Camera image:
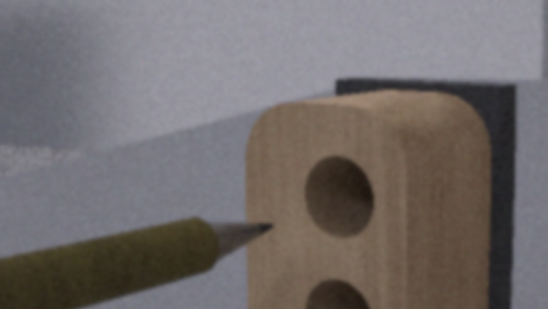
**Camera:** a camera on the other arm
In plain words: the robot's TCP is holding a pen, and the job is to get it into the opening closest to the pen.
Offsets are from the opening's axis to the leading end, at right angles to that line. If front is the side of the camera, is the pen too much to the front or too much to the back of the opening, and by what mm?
Too much to the back, 7 mm.
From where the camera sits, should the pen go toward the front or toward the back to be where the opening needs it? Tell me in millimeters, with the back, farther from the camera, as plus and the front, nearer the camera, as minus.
-7 mm
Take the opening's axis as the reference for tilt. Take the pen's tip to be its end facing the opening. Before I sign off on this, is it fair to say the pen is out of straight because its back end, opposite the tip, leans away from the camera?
No
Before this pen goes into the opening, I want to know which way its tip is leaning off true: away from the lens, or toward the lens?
Away from the lens
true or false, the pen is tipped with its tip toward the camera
false
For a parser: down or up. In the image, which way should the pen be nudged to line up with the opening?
up
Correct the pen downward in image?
No
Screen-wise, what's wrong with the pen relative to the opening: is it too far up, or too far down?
It's too far down on the screen.
